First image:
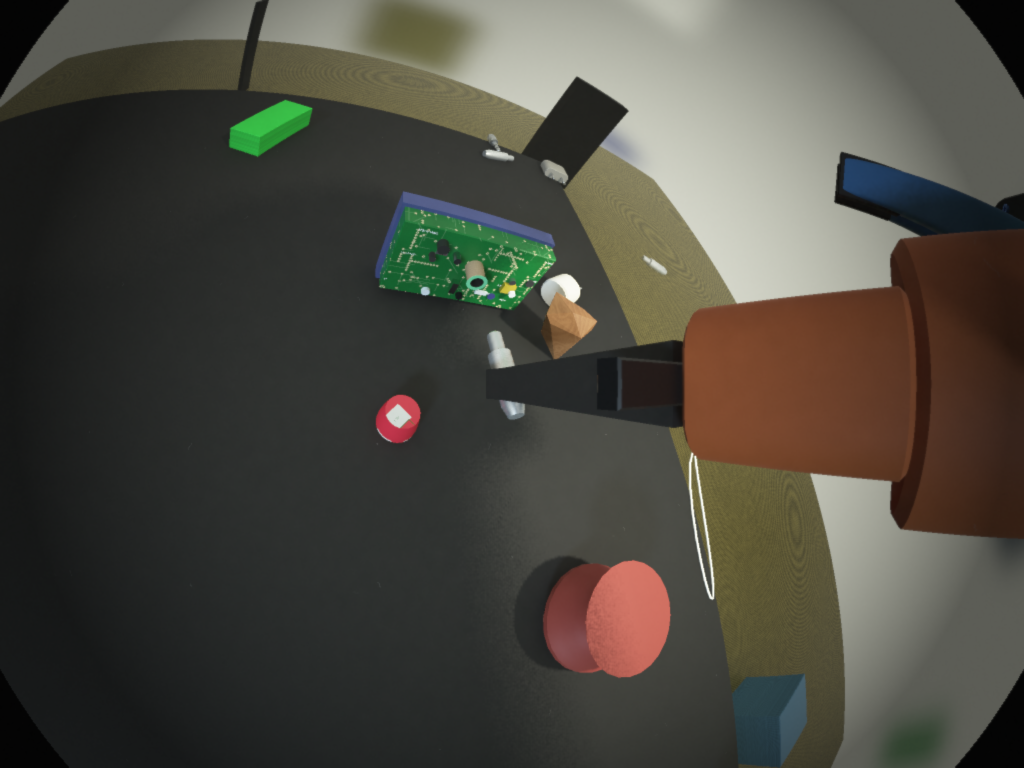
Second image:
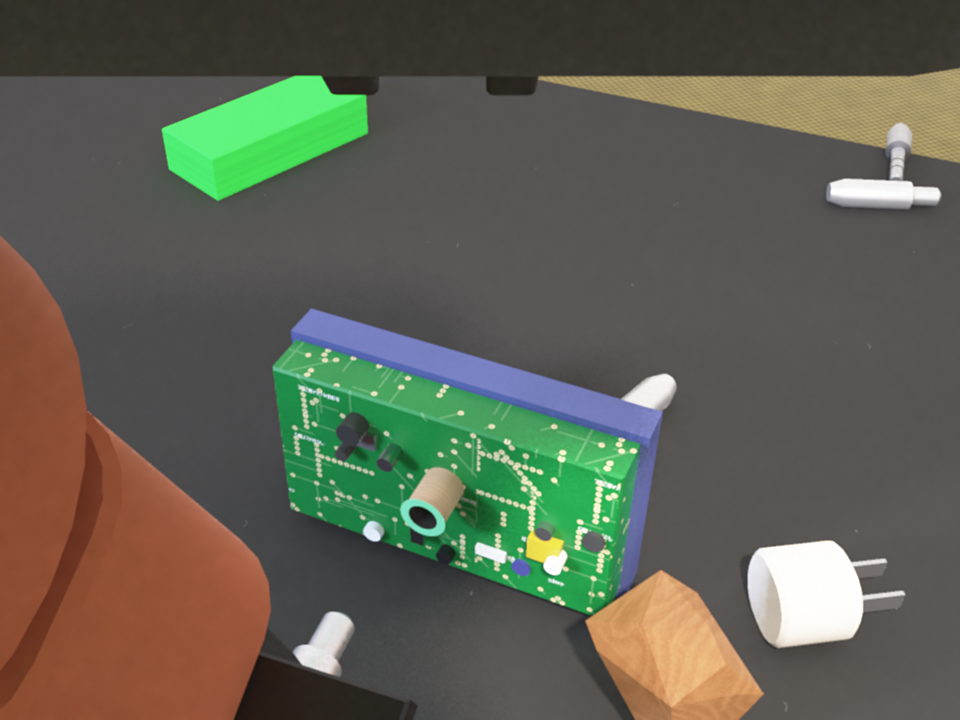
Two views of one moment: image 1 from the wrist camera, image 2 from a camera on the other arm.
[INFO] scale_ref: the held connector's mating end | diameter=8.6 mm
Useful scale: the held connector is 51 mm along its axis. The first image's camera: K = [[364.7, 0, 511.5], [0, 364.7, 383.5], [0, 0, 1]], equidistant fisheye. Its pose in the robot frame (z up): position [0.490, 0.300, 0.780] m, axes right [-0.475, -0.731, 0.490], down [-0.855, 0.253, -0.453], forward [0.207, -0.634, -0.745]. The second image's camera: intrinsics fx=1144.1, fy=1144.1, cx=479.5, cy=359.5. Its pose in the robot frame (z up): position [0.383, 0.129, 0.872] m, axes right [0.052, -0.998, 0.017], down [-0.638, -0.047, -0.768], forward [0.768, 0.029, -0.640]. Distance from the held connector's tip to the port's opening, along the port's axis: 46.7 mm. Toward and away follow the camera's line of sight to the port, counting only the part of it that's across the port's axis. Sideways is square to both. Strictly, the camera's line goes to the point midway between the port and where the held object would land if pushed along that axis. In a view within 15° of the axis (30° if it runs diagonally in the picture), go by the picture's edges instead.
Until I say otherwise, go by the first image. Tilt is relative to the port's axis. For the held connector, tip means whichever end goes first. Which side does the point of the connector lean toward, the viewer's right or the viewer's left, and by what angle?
The viewer's left, 4°

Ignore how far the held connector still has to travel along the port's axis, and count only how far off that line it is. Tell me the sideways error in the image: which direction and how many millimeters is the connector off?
Right, 4 mm

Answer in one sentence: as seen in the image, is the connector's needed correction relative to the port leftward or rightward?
Its needed correction is leftward.

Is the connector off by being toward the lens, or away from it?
Toward the lens, 7 mm.

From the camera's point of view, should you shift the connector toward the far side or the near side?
The far side

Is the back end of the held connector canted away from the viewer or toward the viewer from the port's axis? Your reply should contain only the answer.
Away

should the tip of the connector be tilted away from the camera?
yes
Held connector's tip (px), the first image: (493, 333)
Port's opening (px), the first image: (476, 282)
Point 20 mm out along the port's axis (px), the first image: (481, 306)
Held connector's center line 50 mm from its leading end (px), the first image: (515, 413)
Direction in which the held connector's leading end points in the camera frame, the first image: [-0.25, -0.89, 0.38]
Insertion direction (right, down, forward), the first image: [-0.19, -0.89, 0.42]
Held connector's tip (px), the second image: (341, 619)
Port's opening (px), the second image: (422, 517)
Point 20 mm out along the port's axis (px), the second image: (391, 566)
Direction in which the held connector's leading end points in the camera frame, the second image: [0.33, -0.59, 0.73]
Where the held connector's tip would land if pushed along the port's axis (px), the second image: (421, 497)
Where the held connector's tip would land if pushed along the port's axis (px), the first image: (481, 274)

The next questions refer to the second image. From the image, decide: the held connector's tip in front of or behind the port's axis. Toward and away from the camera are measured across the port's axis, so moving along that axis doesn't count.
In front

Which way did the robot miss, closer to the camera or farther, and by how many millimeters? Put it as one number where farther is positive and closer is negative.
-7 mm
